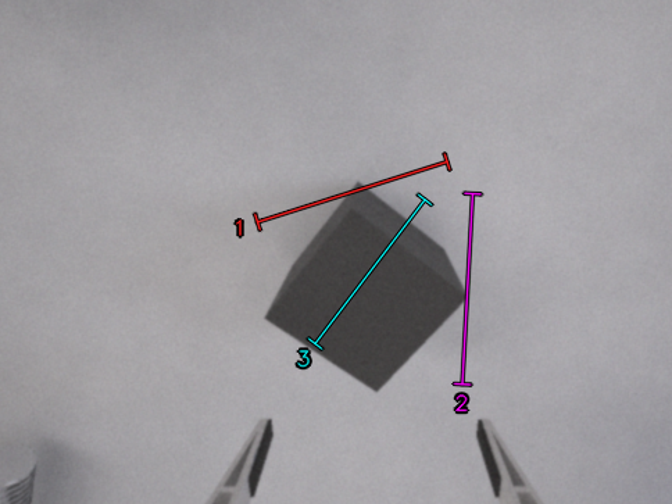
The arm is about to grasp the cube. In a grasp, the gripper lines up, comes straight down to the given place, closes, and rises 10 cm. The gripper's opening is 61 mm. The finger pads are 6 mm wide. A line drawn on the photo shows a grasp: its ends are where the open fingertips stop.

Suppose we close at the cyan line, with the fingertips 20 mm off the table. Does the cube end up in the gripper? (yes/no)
yes
